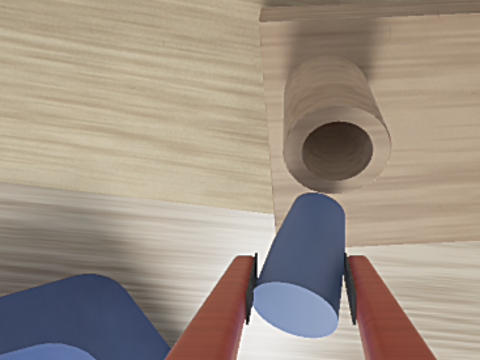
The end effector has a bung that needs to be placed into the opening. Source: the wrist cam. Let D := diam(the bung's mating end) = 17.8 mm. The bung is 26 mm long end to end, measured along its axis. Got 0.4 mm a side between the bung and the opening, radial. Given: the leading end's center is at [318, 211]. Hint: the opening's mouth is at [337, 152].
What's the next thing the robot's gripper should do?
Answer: Swing the bung's rear end 17° to the right and 4° toward the viewer, pivoting on its leading end. Move the bung 7.1 mm to the right and 15.2 mm toward the viewer. Then slide it straight in.
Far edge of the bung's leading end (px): [322, 230]
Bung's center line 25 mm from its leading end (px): [294, 308]
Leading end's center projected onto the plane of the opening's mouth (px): [317, 200]
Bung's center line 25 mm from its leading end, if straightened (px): [327, 304]
